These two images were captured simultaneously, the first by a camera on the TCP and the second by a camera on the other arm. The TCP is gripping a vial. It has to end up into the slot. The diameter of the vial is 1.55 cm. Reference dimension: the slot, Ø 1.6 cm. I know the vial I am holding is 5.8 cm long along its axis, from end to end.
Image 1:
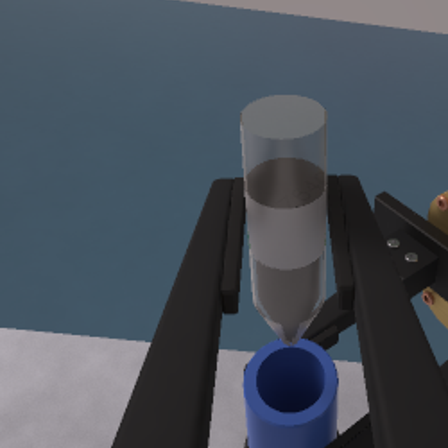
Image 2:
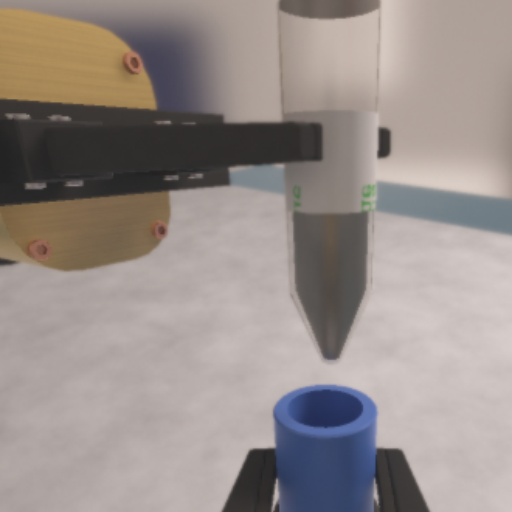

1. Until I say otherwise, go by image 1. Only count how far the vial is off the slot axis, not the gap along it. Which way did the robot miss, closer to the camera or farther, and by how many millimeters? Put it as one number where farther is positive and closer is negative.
+1.7 mm
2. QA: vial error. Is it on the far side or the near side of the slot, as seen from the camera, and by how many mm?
Far side, 1.7 mm
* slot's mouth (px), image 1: [290, 378]
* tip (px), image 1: [290, 338]
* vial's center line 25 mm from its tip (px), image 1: [287, 254]
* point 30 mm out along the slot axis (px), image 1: [287, 283]
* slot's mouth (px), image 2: [325, 407]
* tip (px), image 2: [331, 360]
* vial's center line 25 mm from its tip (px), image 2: [330, 231]
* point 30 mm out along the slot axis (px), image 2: [323, 265]
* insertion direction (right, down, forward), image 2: [0.01, 0.92, 0.40]
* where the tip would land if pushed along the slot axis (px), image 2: [331, 410]
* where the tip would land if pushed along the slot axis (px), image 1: [291, 371]
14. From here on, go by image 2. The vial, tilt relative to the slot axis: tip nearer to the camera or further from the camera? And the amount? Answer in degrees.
0°
